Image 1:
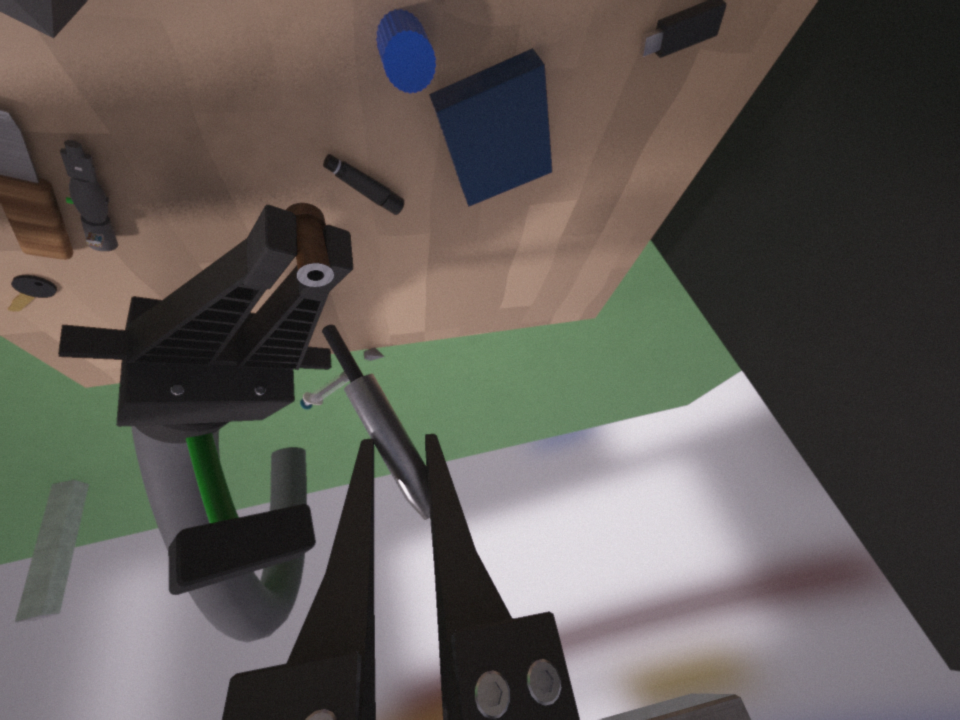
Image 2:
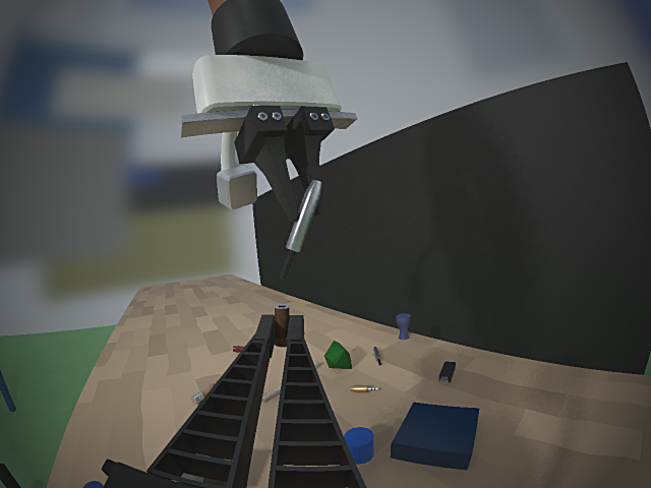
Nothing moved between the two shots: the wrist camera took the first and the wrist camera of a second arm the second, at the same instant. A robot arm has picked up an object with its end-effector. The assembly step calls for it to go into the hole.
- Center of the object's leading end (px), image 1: (327, 327)
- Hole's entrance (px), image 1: (315, 275)
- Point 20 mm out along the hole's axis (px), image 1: (326, 331)
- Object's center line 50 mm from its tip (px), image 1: (416, 484)
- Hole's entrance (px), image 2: (281, 306)
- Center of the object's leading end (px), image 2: (282, 278)
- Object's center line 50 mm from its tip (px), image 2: (312, 196)
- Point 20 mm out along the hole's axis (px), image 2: (280, 273)
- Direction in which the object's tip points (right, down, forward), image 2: [-0.34, 0.94, 0.08]
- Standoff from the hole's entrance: 17.2 mm
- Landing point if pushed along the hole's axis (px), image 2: (283, 307)
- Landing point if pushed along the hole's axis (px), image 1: (318, 279)

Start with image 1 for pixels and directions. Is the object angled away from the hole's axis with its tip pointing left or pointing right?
Left

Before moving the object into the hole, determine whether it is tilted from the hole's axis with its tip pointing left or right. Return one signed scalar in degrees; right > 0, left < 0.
-17

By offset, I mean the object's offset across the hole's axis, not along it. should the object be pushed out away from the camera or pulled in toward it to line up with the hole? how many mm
pulled in toward the camera, 2.0 mm

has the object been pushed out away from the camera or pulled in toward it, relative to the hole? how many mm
pushed out away from the camera, 2.0 mm

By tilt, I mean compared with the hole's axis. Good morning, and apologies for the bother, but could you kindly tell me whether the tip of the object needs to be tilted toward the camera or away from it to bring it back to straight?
Away

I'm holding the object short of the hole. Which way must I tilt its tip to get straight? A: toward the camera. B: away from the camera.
B
